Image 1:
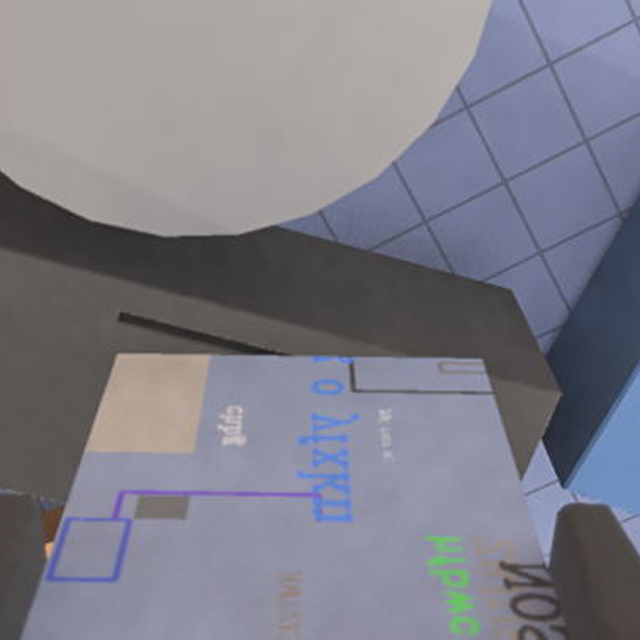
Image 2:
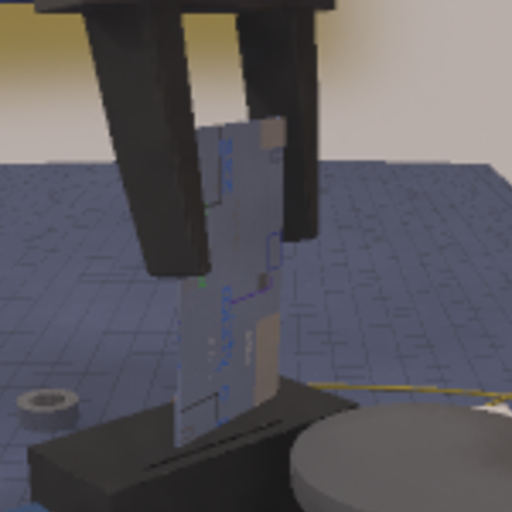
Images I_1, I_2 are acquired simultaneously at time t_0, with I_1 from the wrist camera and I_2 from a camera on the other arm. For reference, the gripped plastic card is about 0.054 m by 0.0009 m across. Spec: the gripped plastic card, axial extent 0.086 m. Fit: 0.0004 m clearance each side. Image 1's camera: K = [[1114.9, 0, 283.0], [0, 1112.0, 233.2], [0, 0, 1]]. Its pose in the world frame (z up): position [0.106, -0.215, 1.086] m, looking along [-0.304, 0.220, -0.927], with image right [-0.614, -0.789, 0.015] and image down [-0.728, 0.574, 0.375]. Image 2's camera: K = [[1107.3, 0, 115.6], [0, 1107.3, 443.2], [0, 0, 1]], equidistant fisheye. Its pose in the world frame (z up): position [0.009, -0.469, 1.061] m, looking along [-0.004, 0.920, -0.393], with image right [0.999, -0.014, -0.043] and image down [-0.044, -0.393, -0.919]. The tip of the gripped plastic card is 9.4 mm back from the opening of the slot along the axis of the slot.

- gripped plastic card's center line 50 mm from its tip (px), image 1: (296, 577)
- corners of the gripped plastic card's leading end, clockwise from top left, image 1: (127, 353), (472, 358), (472, 363), (127, 358)
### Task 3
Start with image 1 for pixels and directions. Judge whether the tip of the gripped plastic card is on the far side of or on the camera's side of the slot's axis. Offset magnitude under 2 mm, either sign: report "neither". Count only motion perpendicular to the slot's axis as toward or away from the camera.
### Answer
camera's side
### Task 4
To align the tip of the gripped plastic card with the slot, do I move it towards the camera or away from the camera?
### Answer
away
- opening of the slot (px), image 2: (217, 443)
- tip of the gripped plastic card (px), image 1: (299, 358)
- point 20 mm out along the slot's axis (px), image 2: (217, 380)
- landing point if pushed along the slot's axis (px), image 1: (297, 329)
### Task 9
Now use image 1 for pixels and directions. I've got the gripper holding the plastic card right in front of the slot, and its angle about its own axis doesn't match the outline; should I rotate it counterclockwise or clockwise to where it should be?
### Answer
Rotate it 16° clockwise.
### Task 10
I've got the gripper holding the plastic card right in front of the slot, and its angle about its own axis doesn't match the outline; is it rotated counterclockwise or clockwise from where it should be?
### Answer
It's rotated 16° counterclockwise from where it should be.
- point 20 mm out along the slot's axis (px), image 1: (289, 427)
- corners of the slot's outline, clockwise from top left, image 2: (145, 467), (279, 420), (283, 421), (148, 469)
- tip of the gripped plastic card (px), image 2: (230, 419)
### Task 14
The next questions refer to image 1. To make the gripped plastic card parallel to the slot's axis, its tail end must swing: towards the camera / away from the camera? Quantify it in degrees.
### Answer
away, 1 degree
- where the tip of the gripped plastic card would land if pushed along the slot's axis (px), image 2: (230, 449)
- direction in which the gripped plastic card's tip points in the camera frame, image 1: [0.02, -0.36, 0.93]
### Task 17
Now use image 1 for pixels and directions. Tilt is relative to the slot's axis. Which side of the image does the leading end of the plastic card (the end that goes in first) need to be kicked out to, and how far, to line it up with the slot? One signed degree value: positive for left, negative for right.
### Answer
2°
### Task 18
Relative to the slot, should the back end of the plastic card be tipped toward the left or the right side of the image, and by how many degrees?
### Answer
Toward the right side, 2 degrees
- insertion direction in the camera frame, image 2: [0.04, 0.92, 0.39]
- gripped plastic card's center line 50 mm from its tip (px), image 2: (233, 251)
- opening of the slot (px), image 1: (287, 360)
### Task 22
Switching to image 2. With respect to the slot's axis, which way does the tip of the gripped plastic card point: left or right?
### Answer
left
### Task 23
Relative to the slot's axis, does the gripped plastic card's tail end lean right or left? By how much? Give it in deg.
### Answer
right, 2 degrees
